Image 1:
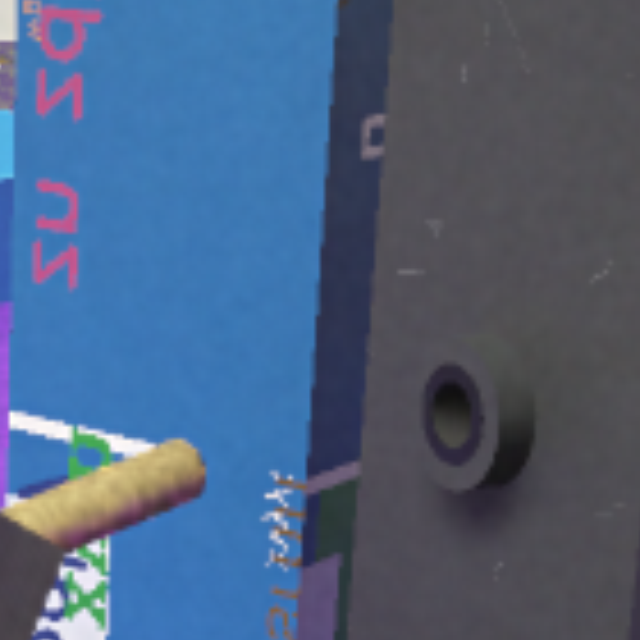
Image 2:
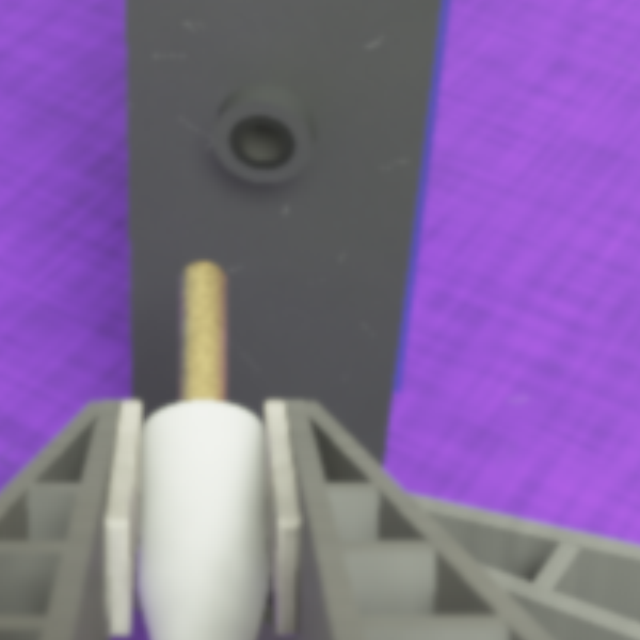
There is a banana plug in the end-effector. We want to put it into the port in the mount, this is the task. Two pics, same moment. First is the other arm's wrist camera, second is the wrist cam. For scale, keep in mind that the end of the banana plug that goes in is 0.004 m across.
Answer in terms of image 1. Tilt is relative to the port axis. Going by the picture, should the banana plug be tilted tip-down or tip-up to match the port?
tip-down

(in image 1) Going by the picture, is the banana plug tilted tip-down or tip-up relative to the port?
tip-up

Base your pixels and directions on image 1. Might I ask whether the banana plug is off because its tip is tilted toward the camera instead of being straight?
No

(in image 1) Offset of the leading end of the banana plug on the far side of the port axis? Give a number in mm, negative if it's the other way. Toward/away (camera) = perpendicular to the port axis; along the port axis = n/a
3.6

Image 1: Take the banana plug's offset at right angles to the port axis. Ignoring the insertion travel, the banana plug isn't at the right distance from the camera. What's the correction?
Bring it closer to the camera.

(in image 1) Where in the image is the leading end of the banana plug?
(192,465)

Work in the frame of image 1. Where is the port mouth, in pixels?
(452,414)

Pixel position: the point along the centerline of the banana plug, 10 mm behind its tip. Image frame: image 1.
(63,519)

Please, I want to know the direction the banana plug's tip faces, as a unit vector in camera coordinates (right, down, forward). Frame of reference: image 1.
[0.81, -0.36, 0.46]

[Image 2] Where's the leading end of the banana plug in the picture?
(203,271)

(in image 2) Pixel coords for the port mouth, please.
(262,143)

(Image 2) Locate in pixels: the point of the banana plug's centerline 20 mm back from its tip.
(203,456)

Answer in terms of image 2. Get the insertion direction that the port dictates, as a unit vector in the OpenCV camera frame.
[0.16, -0.67, 0.72]

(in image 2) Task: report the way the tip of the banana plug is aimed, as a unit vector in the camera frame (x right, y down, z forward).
[0.00, -0.81, 0.59]

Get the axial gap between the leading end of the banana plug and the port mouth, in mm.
17.3 mm

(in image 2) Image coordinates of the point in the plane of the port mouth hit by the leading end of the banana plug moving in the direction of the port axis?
(231,159)

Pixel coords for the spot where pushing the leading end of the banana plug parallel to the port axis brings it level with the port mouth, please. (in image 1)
(422,439)
